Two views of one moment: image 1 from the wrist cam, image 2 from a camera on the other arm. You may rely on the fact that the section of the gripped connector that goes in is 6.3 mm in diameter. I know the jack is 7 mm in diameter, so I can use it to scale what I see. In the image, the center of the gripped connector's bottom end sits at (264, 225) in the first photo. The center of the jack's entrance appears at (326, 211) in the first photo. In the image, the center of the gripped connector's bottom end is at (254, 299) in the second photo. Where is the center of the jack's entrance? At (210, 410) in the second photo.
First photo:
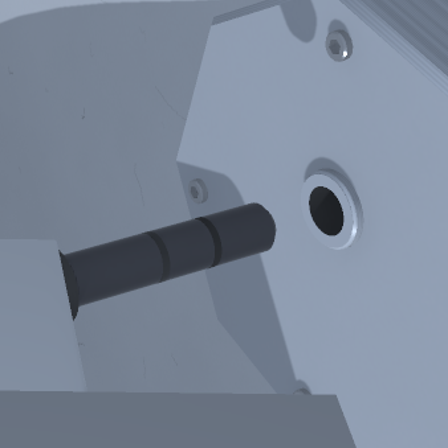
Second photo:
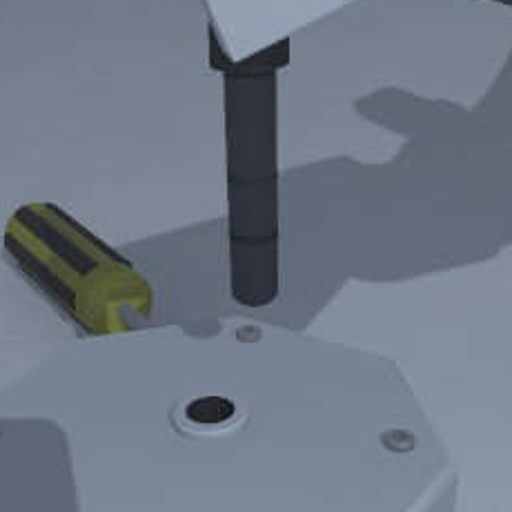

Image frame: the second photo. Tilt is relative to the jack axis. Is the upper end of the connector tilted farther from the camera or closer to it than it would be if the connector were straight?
farther
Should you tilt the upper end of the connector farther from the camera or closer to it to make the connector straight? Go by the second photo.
closer
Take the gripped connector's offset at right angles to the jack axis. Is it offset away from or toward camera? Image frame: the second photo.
Away
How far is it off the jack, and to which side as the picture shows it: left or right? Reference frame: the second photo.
7 mm to the right
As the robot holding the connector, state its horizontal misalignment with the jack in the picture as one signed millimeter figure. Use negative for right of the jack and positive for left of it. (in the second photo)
-7 mm
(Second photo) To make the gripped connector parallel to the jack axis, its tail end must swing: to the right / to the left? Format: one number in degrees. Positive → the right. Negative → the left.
-1.2
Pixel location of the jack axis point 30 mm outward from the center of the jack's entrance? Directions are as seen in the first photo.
(139, 275)
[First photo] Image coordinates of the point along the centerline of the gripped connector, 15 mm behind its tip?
(165, 253)
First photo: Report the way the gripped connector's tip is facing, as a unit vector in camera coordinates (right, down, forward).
[0.89, -0.23, 0.39]
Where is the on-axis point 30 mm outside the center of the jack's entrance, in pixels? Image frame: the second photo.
(193, 207)
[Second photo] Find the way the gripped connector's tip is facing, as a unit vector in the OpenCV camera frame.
[0.06, 0.83, 0.56]
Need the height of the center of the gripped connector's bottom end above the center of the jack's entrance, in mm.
15 mm
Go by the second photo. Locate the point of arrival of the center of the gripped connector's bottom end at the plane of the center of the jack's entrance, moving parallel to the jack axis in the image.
(259, 394)
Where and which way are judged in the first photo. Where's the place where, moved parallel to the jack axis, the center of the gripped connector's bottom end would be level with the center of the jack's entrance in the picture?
(358, 193)
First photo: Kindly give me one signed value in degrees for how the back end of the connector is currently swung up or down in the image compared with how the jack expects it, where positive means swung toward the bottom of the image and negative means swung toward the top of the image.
-2.5°
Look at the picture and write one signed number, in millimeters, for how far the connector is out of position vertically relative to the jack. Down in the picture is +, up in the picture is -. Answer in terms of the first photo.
-1 mm
